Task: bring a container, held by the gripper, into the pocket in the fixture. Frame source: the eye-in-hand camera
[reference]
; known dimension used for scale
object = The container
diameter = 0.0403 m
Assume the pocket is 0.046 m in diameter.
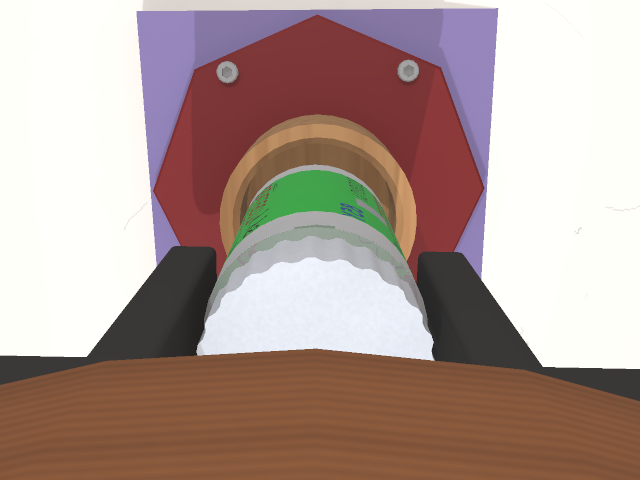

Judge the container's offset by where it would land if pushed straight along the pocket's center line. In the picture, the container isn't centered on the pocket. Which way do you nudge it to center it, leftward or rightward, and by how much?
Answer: Rightward, 0.7 mm
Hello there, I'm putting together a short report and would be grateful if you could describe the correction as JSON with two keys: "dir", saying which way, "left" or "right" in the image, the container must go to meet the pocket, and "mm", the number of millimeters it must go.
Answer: {"dir": "right", "mm": 0.7}
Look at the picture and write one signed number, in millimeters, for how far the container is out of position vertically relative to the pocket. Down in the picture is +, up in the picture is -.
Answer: +1.1 mm
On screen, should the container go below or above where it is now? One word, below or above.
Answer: above
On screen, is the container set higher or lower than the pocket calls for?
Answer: lower
